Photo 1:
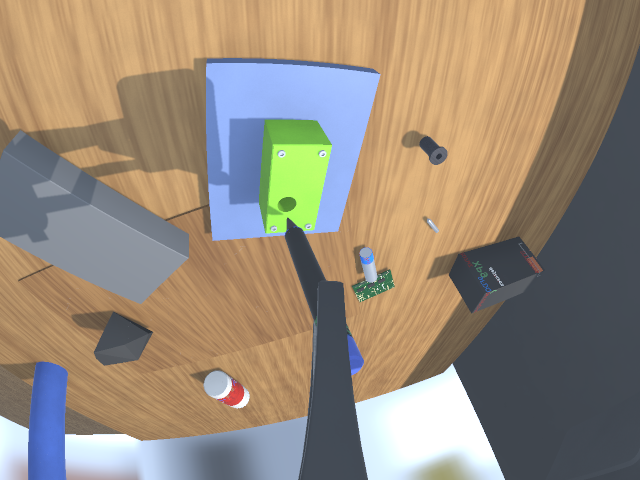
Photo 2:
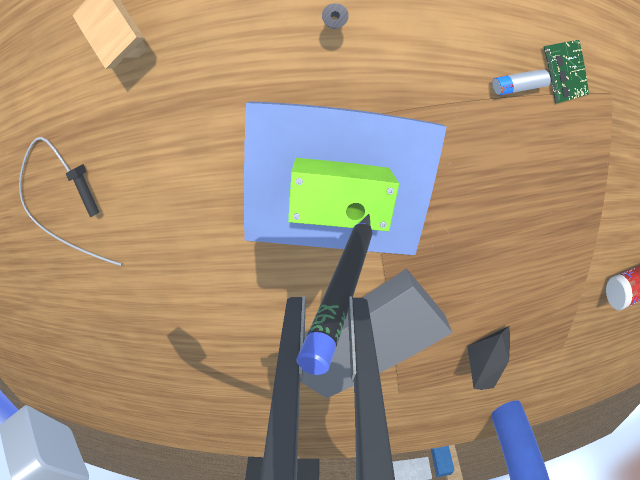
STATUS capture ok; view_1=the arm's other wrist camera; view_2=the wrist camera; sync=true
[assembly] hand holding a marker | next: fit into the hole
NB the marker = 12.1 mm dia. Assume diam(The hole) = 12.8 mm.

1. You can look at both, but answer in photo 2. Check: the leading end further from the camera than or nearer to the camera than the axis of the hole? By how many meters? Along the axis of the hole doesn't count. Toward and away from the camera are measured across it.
further, 0.0027 m

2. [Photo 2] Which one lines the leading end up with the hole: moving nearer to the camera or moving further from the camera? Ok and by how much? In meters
nearer, 0.0027 m

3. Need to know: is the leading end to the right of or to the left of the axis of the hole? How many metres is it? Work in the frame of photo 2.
right, 0.0080 m

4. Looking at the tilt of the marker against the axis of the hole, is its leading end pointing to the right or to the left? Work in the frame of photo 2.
right
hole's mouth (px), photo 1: x=286, y=204
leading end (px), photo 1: x=287, y=218
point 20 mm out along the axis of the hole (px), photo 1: x=293, y=225
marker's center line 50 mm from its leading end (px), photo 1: x=303, y=258
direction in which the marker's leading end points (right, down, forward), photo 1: [-0.26, -0.49, 0.83]
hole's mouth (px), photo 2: x=355, y=211
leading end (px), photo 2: x=368, y=214
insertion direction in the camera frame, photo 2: [0.01, -0.50, 0.87]
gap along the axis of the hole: 0.0041 m
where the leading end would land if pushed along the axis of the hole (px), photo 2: x=368, y=212
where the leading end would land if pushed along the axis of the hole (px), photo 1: x=286, y=214
